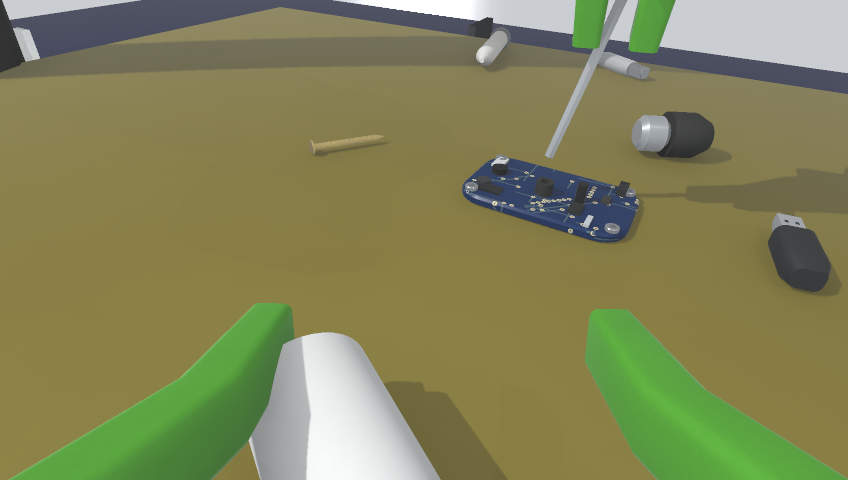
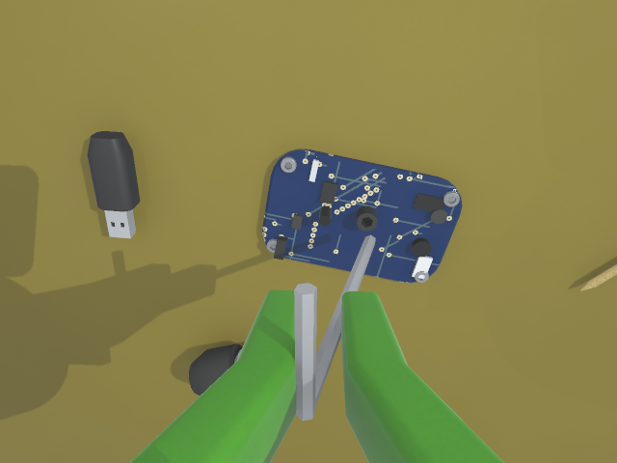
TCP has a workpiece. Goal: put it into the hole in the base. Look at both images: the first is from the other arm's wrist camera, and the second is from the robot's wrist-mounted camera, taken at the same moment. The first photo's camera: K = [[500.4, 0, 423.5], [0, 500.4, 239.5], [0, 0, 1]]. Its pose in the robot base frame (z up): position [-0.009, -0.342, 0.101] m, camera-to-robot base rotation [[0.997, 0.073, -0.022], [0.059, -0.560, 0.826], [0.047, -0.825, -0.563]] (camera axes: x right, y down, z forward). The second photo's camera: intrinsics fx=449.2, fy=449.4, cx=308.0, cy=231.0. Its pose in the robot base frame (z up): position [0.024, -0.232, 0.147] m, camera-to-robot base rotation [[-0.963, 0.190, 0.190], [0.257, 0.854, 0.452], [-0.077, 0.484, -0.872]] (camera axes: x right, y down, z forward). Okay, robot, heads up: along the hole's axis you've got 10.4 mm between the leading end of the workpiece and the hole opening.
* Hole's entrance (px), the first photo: (545, 181)
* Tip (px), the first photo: (548, 156)
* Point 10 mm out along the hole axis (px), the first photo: (550, 158)
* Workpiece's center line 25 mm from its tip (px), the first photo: (575, 98)
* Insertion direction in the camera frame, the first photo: [-0.05, 0.83, 0.56]
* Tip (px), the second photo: (370, 239)
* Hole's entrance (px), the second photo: (367, 222)
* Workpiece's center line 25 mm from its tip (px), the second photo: (355, 278)
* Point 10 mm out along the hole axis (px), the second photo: (368, 236)
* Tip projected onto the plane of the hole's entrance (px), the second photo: (369, 224)
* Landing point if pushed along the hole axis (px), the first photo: (544, 179)

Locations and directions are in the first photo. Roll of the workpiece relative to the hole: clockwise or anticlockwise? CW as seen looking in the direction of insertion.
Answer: Anticlockwise

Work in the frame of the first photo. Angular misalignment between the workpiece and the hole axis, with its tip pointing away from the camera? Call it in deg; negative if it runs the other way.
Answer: 4

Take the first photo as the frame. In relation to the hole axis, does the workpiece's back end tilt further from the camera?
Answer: No

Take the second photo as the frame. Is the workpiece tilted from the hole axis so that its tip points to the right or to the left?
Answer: Right

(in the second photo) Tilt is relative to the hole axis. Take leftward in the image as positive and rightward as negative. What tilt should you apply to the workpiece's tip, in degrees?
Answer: 12°
